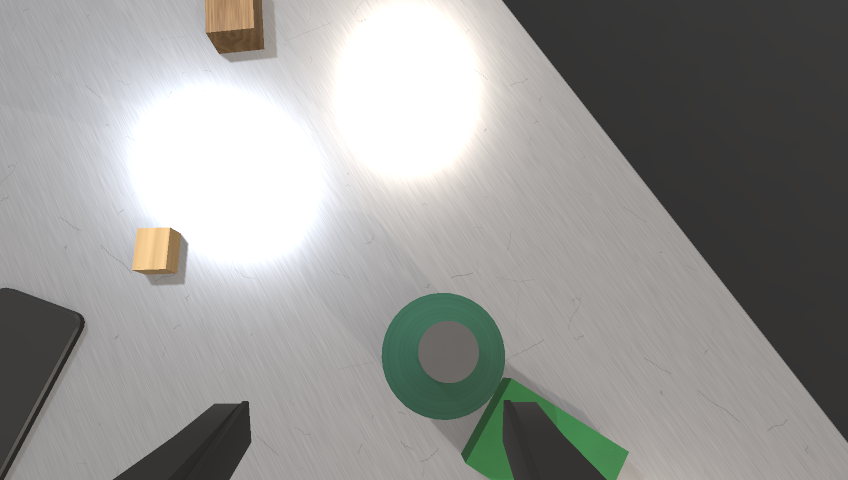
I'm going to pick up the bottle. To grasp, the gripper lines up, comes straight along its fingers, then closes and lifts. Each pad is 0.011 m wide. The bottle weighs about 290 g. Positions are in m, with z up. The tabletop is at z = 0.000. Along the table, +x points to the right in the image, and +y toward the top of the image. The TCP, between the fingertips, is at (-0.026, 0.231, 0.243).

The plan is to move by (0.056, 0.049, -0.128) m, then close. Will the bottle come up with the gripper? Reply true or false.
false

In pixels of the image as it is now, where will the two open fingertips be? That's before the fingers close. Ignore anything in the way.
(443, 298) and (560, 298)
